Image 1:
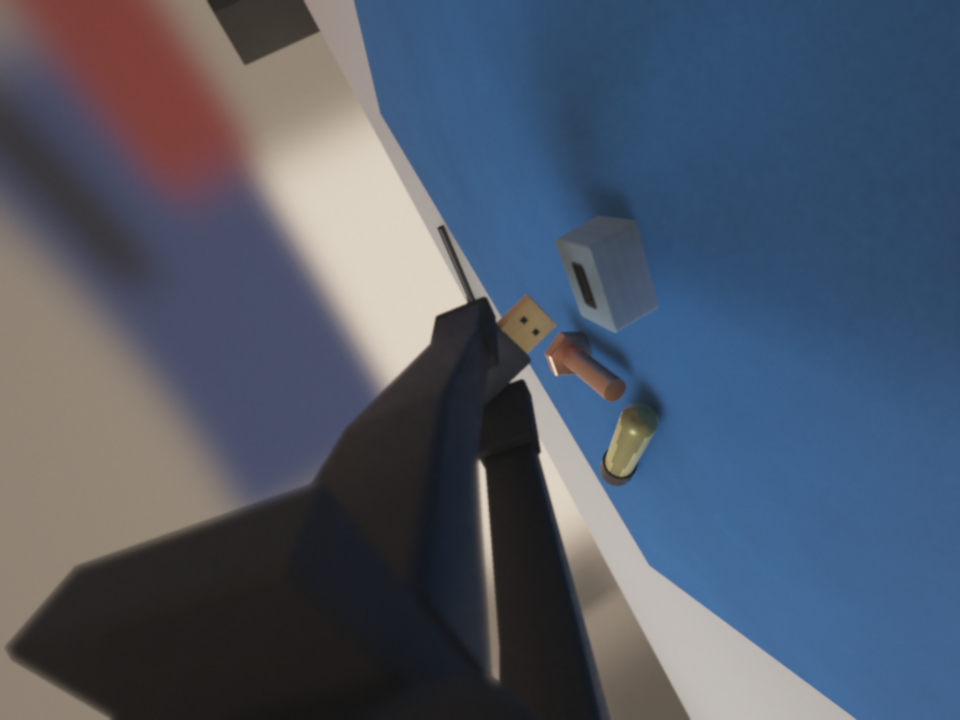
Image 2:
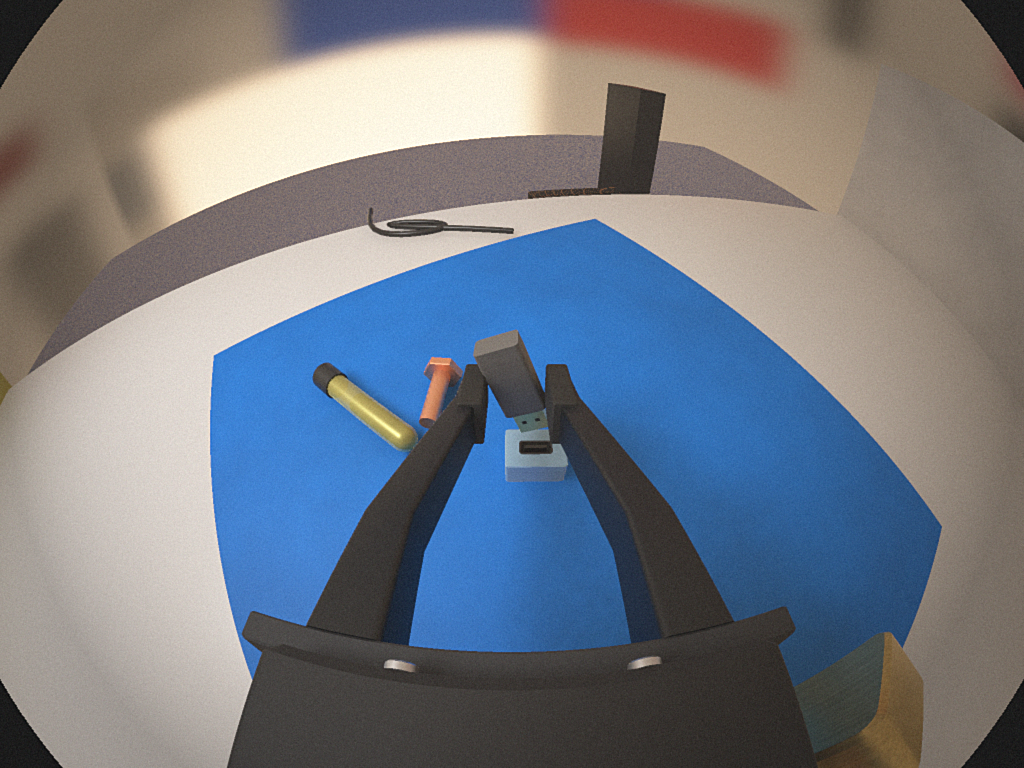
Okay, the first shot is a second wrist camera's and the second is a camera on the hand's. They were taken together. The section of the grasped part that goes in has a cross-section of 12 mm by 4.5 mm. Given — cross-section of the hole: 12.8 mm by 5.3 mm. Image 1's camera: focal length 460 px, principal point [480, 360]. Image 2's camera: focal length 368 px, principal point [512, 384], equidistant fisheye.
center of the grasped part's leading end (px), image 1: [542, 309]
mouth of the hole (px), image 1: [584, 285]
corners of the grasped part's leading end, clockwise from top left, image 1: [526, 292], [531, 297], [557, 325], [552, 319]
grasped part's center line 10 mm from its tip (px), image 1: [516, 334]
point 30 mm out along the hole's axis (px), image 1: [491, 338]
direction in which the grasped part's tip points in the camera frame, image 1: [0.71, -0.69, -0.16]
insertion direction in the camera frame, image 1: [0.86, -0.49, 0.12]
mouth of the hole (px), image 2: [535, 447]
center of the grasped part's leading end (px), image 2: [535, 425]
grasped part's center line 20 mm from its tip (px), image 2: [518, 391]
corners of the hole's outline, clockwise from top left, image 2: [520, 442], [550, 441], [551, 452], [521, 452]
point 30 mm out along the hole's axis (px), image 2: [540, 404]
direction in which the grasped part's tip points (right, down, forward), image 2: [0.34, 0.70, 0.62]
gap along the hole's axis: 1.31 cm
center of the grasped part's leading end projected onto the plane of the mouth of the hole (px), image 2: [533, 443]
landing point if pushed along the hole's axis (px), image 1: [581, 287]

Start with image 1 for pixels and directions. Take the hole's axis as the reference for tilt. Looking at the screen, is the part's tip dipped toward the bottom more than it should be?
No

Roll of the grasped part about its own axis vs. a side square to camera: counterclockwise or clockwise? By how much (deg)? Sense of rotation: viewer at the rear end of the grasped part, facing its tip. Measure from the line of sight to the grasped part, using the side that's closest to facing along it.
27.5° clockwise

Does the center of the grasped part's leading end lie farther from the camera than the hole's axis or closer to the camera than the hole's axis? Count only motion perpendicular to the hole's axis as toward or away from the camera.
farther

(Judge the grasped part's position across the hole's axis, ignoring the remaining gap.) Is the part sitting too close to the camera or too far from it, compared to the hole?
Too far

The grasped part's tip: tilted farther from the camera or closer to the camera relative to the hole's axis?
closer

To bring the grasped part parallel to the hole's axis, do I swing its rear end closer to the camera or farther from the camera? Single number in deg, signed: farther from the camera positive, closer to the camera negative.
-15.7

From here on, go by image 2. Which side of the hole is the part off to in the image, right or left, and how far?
Left, 1.2 mm

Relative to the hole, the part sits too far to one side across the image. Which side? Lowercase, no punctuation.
left

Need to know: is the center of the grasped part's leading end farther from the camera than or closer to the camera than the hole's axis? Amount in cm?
0.21 cm farther

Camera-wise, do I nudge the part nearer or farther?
nearer
